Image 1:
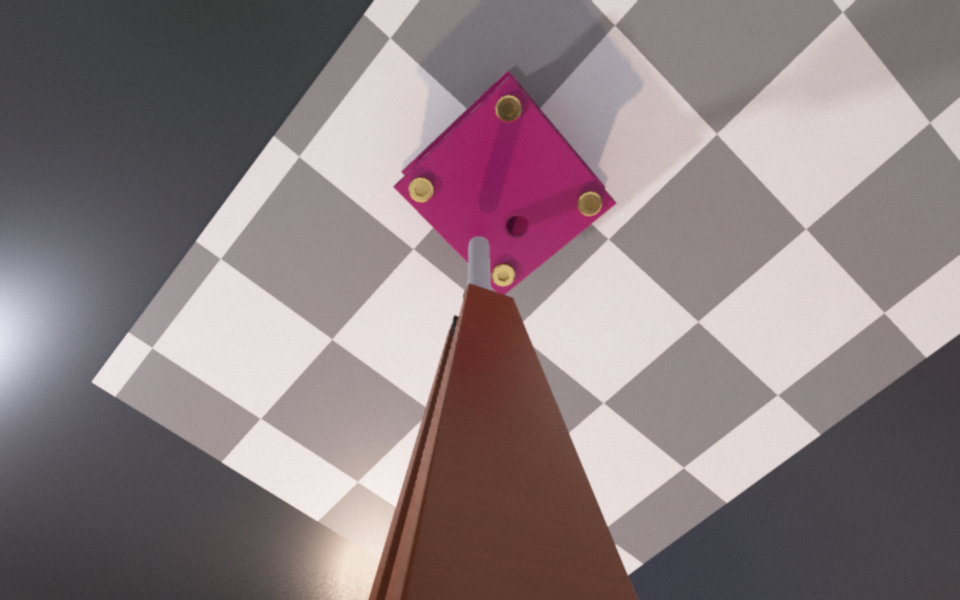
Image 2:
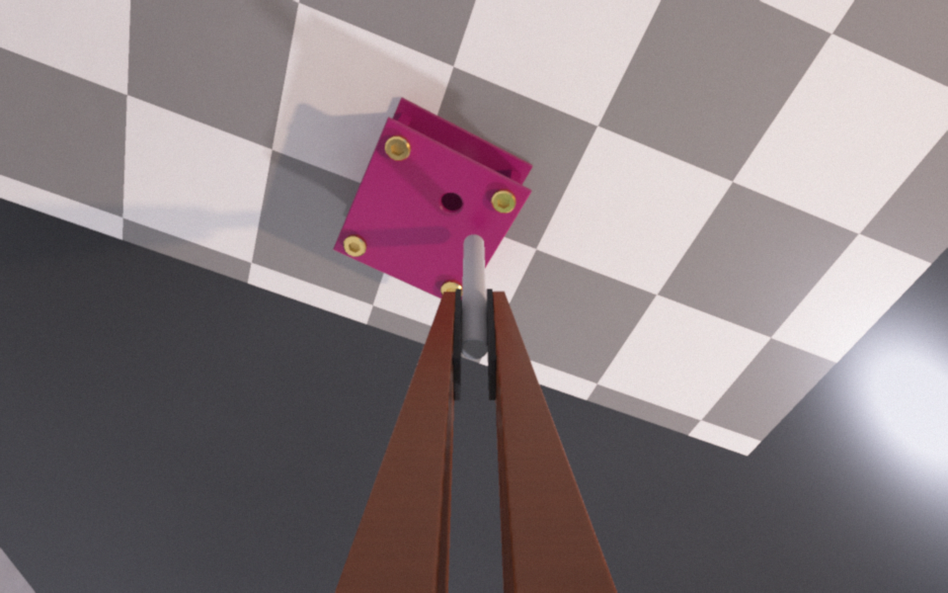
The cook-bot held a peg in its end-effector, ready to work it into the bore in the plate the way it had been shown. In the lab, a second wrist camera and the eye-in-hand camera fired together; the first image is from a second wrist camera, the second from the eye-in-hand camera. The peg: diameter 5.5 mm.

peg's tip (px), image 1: (479, 245)
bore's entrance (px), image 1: (517, 226)
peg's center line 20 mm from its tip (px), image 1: (479, 281)
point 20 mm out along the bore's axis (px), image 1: (520, 251)
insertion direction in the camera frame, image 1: [0.00, -0.42, 0.91]
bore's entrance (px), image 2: (451, 203)
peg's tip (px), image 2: (473, 243)
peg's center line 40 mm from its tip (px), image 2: (474, 325)
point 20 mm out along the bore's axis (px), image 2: (441, 238)
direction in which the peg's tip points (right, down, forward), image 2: [-0.02, -0.51, 0.86]
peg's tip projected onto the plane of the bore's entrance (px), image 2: (476, 232)
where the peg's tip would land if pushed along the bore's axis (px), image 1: (479, 237)

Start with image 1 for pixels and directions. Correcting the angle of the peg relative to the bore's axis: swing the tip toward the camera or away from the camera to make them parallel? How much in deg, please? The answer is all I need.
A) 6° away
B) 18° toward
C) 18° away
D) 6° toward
A

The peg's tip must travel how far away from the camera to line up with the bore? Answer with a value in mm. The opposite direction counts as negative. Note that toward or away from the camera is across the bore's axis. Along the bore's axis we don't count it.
-2.6

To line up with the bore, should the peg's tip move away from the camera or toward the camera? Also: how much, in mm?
toward, 2.6 mm
